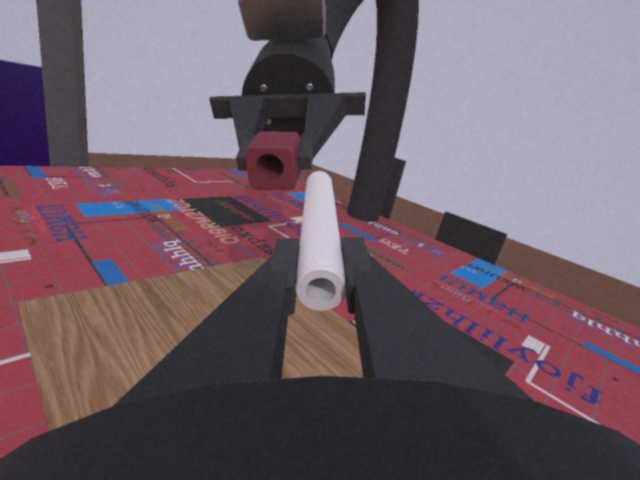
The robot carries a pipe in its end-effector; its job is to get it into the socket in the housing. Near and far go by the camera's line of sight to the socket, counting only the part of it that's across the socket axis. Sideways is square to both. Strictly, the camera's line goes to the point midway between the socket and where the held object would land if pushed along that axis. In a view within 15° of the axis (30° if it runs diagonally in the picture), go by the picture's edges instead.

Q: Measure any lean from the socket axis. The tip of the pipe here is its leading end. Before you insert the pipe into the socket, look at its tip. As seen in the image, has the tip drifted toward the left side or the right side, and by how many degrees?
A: The left side, 2 degrees
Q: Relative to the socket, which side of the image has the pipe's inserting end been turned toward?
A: Left
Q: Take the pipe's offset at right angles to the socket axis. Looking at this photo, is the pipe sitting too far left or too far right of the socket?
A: It's sitting too far right.
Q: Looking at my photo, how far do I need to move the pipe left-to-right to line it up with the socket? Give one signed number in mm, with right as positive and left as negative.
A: -28 mm
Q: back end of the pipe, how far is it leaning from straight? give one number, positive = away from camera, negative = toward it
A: -12°
